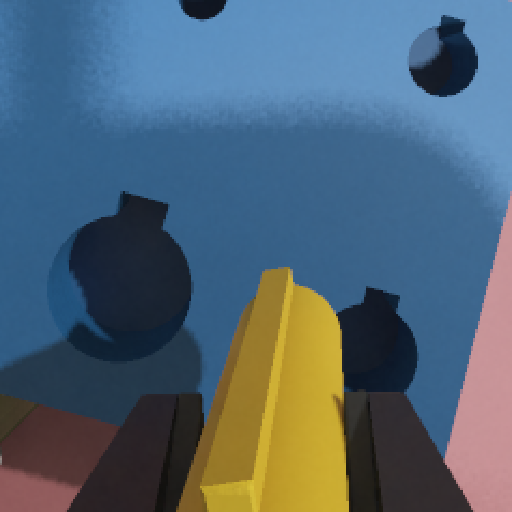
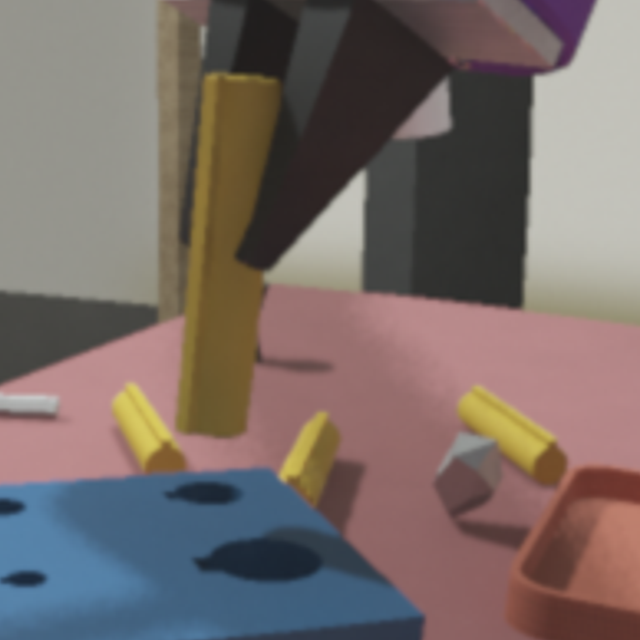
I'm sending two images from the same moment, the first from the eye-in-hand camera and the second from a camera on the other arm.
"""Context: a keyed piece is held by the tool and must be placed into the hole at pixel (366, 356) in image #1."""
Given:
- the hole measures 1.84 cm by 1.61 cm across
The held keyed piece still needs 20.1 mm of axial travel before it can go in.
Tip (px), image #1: (288, 336)
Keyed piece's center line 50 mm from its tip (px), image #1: (268, 486)
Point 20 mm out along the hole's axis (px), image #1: (383, 393)
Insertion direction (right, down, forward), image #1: [-0.02, 0.09, 1.00]
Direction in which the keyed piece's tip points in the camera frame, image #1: [0.06, 0.05, 1.00]
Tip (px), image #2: (213, 427)
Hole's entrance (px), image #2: (209, 493)
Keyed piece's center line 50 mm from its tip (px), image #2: (236, 191)
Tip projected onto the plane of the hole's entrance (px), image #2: (210, 516)
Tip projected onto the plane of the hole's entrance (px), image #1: (283, 306)
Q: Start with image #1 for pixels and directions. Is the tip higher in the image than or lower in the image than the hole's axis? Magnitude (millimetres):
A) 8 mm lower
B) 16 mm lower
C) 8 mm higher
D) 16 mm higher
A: C
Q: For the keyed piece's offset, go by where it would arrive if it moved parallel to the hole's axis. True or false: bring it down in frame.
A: True
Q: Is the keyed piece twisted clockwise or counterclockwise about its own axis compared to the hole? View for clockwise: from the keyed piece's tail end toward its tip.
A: Counterclockwise
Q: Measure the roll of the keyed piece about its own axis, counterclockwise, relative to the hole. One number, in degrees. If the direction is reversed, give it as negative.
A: 25
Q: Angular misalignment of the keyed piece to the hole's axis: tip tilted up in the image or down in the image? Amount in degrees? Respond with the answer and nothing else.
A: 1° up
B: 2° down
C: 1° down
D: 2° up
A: D
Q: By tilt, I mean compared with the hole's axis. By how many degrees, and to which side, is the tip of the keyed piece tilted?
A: 5° to the right
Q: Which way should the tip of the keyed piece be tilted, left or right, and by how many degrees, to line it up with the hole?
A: Left, 5 degrees
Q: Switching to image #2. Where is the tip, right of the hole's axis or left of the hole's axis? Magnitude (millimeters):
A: Right, 1 mm
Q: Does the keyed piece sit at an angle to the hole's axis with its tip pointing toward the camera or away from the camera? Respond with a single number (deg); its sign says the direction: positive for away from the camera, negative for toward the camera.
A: 3
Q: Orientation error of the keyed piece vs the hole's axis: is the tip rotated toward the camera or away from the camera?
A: Away
